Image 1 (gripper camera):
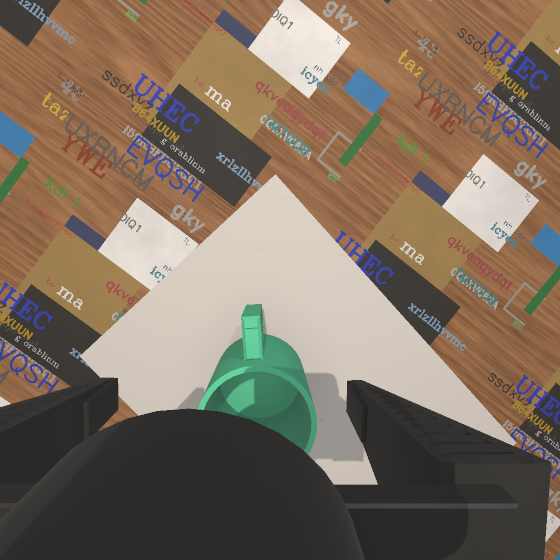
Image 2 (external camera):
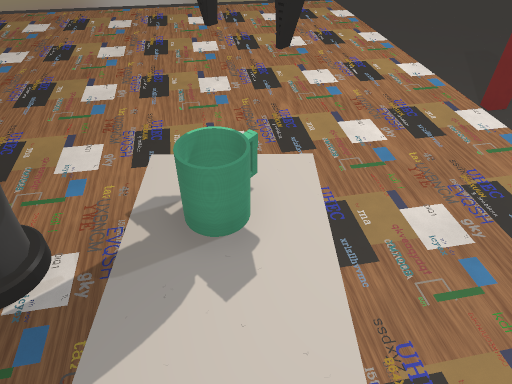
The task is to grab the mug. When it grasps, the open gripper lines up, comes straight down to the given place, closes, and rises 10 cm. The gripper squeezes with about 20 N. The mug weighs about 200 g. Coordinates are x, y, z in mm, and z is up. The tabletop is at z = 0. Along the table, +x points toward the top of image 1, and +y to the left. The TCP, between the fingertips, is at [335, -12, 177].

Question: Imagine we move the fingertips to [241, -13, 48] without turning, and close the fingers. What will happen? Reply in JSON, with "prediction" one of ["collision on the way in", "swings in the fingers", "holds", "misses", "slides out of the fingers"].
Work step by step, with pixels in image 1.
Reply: Open fingertips: [194, 454] and [309, 455]
Their height above the table: 48 mm
Way in: clear.
The fingers overlap it by 40 mm from their tips.
They meet a corner or a slope.
That's too steep for friction to hold.
Answer: {"prediction": "slides out of the fingers"}

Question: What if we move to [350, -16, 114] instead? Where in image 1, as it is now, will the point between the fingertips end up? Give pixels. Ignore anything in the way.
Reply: [251, 321]

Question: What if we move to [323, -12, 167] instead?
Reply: [236, 413]

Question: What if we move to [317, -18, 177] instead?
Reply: [248, 442]

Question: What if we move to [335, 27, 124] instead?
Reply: [162, 355]
